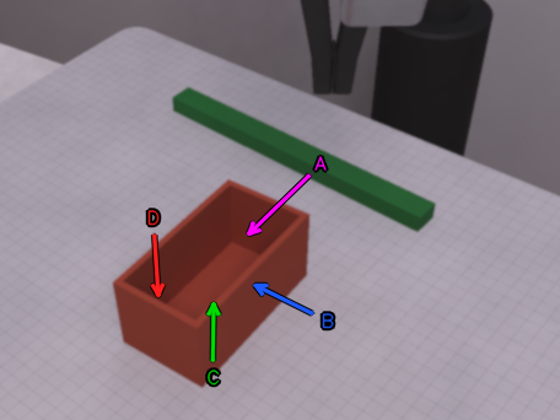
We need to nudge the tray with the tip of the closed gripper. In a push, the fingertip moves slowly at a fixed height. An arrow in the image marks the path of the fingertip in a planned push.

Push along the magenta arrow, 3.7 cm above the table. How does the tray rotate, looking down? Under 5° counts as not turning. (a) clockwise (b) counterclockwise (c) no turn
c
